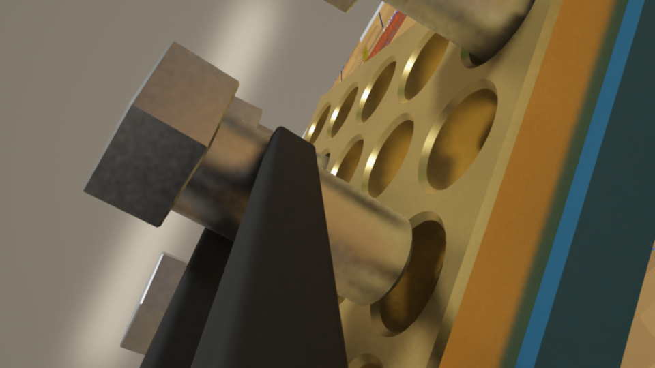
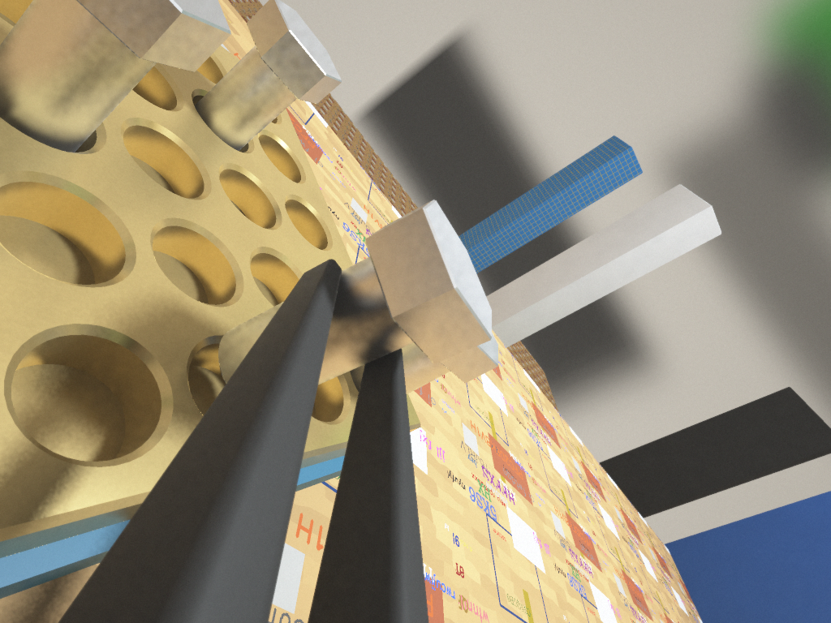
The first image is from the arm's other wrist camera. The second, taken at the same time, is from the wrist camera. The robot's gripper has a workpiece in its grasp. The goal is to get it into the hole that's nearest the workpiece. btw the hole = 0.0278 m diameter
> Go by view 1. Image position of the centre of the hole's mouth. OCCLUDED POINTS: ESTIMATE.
[404, 271]
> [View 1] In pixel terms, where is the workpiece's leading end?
[385, 262]
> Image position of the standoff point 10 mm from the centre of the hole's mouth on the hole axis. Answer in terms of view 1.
[368, 255]
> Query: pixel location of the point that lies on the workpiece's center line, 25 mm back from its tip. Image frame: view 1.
[298, 214]
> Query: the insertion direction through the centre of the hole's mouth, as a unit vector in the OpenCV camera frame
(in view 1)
[0.88, 0.41, 0.25]
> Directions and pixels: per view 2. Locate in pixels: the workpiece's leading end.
[247, 369]
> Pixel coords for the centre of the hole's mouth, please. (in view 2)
[238, 385]
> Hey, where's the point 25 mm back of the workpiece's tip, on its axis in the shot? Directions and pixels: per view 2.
[320, 333]
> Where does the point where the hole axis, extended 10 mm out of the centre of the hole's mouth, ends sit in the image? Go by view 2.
[264, 369]
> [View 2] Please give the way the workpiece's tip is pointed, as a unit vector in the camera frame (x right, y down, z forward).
[-0.87, 0.40, 0.29]
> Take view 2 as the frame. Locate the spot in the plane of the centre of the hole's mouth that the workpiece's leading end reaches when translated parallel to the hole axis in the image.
[237, 376]
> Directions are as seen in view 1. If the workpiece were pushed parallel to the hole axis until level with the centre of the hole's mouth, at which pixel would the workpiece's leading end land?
[400, 269]
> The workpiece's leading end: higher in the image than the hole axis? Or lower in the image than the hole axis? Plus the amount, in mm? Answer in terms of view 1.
0 mm
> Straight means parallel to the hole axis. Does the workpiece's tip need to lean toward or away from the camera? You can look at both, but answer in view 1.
It needs to lean toward the camera.
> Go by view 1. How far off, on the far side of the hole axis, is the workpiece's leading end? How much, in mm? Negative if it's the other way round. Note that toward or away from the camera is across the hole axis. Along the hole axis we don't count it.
3
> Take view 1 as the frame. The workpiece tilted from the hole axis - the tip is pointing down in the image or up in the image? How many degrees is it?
5° down
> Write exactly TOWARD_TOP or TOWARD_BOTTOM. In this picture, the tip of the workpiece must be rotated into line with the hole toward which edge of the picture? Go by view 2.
TOWARD_BOTTOM
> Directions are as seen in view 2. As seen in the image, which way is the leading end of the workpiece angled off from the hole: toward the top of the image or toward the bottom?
top
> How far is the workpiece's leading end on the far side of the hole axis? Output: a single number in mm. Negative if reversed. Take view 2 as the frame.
2
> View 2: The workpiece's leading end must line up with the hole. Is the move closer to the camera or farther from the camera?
closer
